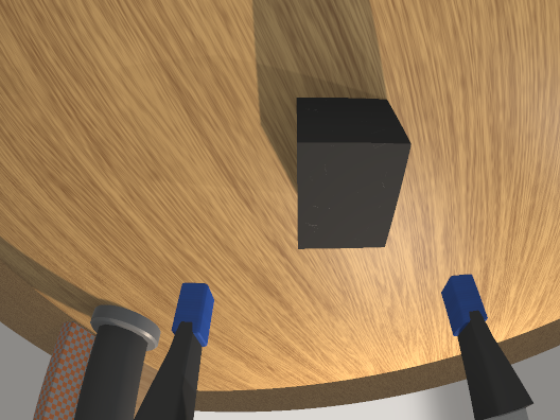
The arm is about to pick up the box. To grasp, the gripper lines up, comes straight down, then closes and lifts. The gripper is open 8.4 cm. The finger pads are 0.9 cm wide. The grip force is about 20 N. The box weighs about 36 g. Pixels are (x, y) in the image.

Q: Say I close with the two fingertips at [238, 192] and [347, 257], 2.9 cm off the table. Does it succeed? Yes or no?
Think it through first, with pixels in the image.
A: Way in: clear.
The fingers overlap it by 1.6 cm from their tips.
They meet a corner or a slope.
That's too steep for friction to hold.
Answer: No
